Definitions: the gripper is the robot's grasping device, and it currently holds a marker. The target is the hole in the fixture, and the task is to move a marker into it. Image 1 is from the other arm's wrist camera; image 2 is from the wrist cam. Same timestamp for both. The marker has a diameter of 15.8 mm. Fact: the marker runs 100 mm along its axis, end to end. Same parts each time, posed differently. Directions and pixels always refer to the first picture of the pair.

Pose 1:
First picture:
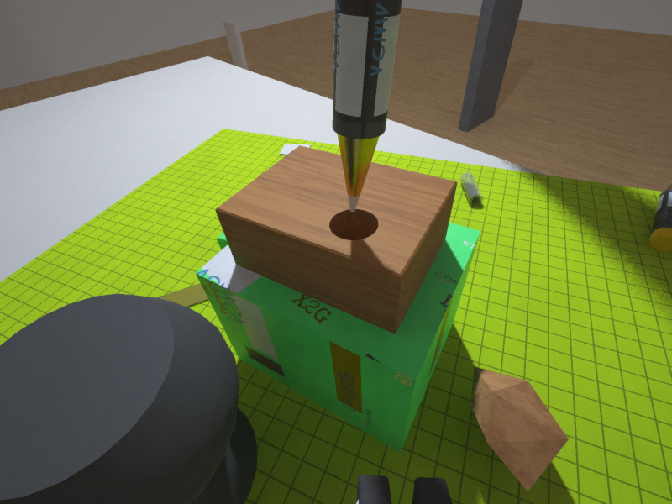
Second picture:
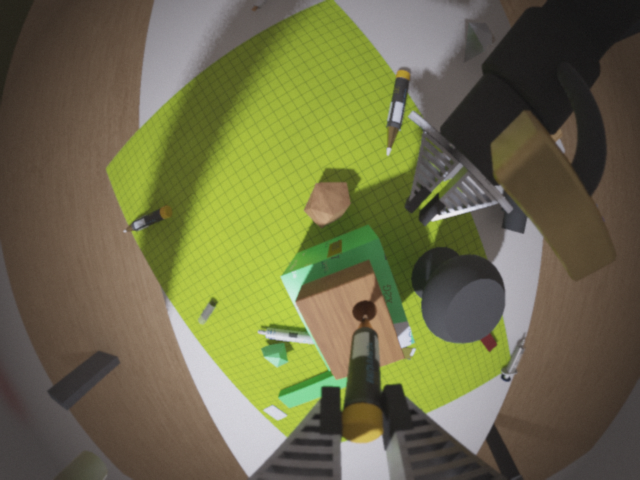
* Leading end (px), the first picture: [352, 210]
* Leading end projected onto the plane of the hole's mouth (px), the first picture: [353, 223]
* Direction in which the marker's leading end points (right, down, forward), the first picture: [-0.03, 0.74, 0.67]
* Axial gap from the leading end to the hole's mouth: 6 mm

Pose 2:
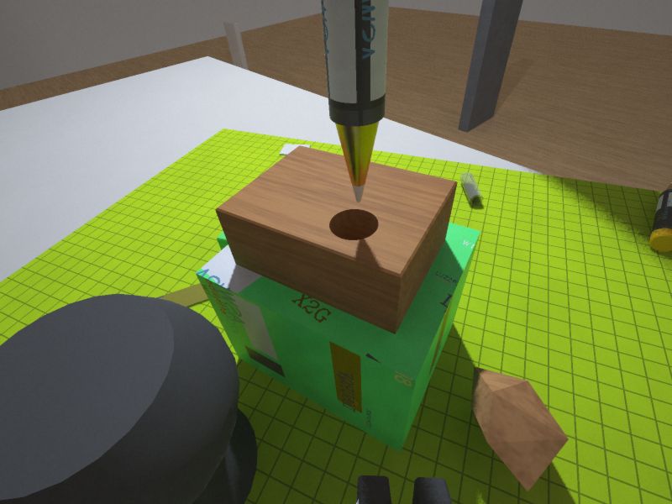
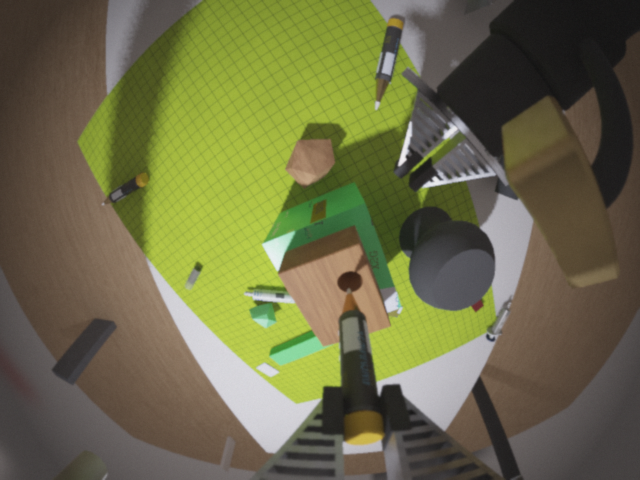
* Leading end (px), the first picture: [358, 201]
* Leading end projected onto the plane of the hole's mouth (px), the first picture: [359, 223]
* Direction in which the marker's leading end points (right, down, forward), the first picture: [0.06, 0.72, 0.69]
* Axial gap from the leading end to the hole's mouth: 10 mm

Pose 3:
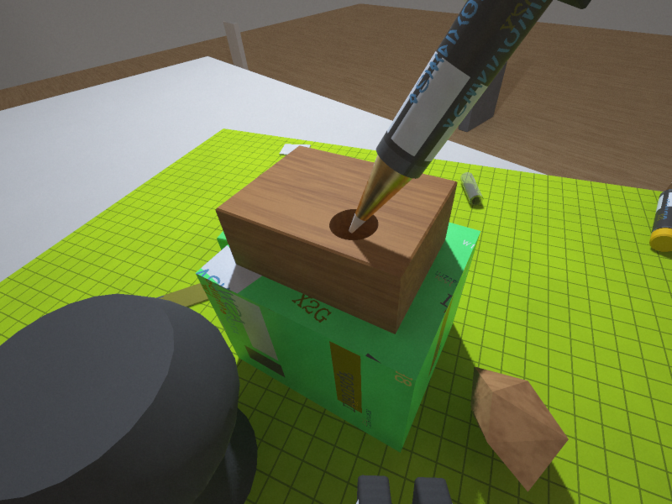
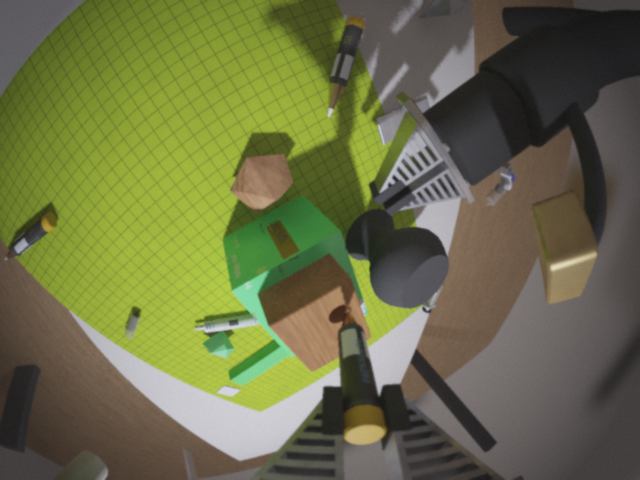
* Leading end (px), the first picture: [350, 231]
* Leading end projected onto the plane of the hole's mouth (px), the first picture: [351, 234]
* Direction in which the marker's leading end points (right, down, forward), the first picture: [-0.45, 0.66, 0.60]
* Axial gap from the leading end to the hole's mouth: 1 mm

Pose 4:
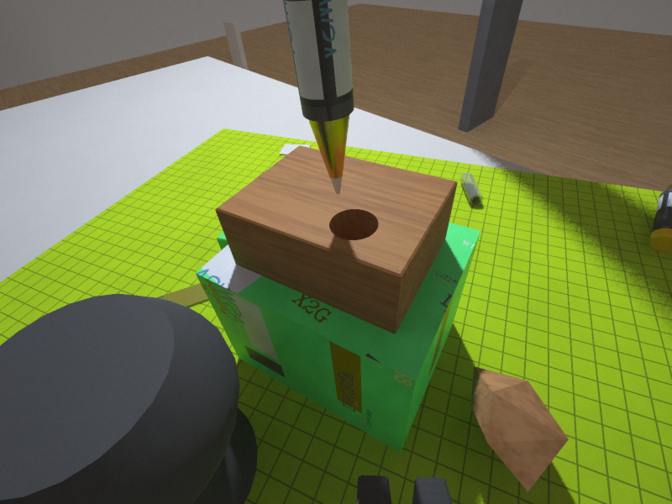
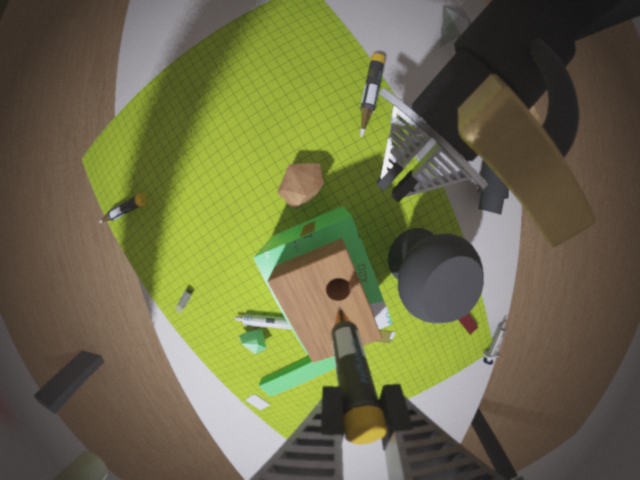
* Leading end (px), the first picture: [338, 192]
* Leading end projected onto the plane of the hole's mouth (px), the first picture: [339, 213]
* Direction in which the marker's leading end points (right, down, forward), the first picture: [0.10, 0.71, 0.69]
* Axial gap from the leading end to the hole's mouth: 9 mm
